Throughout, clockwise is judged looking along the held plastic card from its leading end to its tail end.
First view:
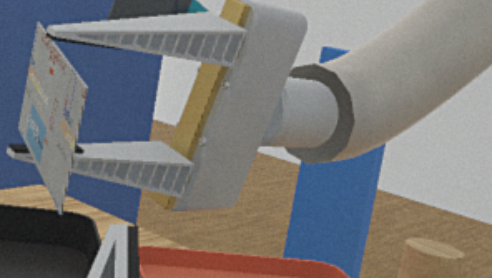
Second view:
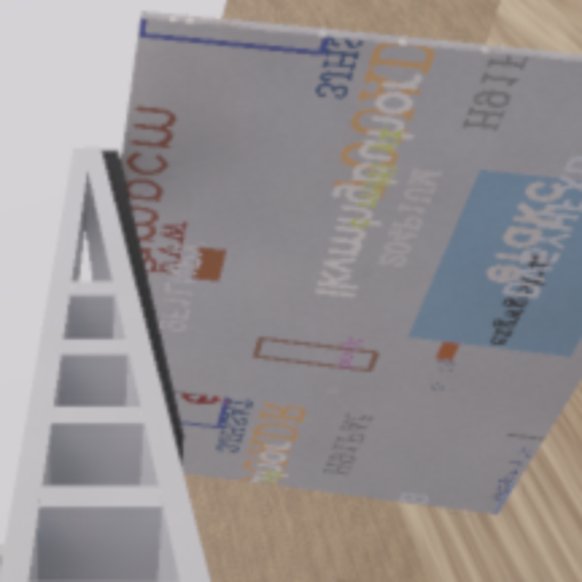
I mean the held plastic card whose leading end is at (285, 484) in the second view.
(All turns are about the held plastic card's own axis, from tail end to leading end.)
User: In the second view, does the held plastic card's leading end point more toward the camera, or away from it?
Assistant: away
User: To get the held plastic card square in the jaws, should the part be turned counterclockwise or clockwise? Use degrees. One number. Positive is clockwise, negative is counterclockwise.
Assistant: 8
